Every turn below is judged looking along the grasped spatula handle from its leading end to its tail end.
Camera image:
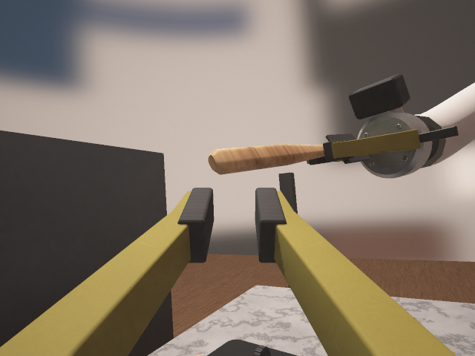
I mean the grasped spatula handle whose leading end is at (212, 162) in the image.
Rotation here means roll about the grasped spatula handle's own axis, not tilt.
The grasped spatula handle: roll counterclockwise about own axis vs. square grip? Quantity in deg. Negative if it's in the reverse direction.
+28
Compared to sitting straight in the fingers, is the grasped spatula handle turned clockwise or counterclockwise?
Counterclockwise
